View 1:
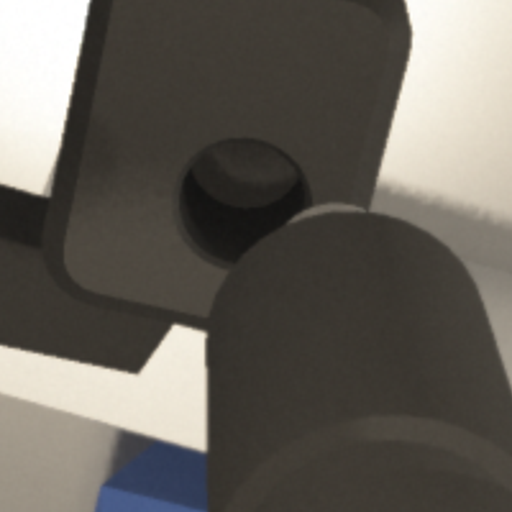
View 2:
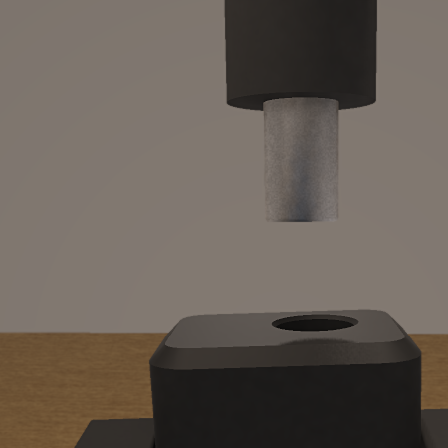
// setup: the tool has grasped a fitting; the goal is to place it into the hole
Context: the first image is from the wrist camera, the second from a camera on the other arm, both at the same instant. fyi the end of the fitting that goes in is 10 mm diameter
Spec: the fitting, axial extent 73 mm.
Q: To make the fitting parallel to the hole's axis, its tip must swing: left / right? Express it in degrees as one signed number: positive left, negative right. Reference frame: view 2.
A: -1

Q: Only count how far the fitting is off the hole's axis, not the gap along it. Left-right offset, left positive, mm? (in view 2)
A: 1.4 mm

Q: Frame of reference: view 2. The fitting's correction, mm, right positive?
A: 1.4 mm

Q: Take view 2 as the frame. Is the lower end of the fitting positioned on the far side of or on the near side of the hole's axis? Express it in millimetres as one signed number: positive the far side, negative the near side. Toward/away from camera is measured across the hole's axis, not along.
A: +7.1

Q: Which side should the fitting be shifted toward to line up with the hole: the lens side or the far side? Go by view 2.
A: the lens side

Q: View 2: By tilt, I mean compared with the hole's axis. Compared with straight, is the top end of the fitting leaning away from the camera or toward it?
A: Away

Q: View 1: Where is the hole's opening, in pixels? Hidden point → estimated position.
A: (242,205)

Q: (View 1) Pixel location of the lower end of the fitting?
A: (333,263)

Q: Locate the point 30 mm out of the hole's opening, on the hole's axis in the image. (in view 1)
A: (231,341)

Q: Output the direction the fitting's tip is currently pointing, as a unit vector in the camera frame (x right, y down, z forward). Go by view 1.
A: [-0.07, -0.46, 0.89]

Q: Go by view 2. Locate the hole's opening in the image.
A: (314,322)

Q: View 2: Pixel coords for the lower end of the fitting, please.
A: (301,221)

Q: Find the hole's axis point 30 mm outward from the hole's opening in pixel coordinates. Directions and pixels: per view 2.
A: (309,80)

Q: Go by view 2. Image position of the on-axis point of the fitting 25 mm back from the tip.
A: (300,25)

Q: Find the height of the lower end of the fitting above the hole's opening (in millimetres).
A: 12.6 mm

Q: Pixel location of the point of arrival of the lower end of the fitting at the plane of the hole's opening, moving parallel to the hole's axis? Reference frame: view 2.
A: (304,312)

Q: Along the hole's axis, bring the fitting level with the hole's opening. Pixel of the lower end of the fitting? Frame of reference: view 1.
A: (331,212)

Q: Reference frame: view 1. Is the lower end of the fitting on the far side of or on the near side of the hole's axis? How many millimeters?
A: far side, 0.4 mm

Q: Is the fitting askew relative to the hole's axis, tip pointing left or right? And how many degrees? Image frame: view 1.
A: left, 3 degrees
